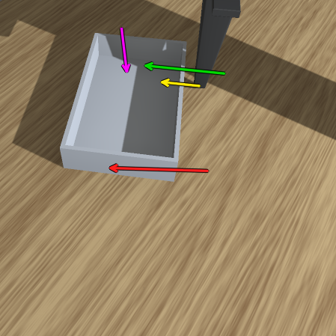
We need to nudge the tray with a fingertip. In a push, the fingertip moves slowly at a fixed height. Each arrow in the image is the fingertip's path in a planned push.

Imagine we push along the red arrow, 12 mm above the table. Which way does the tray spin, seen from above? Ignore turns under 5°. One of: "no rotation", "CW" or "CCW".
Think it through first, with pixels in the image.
The push goes from (207, 170) to (110, 168).
In the image, it goes mostly left.
The center of mass is at (130, 103).
The push's line passes below the center of mass.
Pushing left, below the center of mass, turns it clockwise.
Answer: CW
